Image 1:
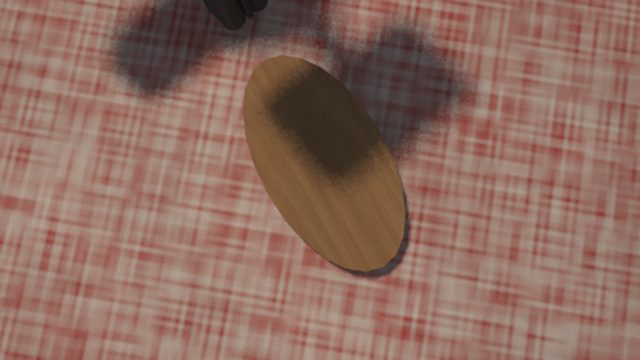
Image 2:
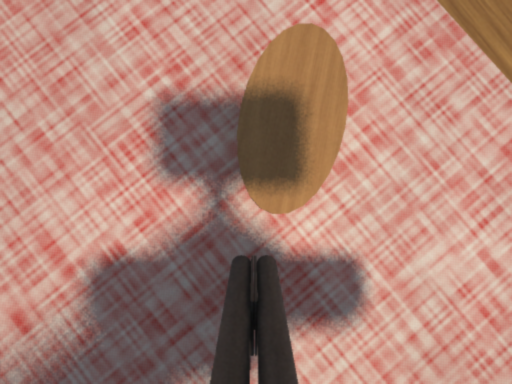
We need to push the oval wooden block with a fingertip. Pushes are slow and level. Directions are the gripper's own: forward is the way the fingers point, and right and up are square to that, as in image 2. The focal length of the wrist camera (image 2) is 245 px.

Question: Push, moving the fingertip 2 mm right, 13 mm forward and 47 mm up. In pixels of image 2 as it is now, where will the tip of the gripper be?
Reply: (256, 176)

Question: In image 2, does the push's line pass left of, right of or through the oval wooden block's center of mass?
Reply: Left of it

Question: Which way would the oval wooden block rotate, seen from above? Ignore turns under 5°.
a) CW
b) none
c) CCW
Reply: a

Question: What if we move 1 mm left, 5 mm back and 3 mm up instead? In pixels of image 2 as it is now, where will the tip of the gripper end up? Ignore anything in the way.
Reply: (251, 276)
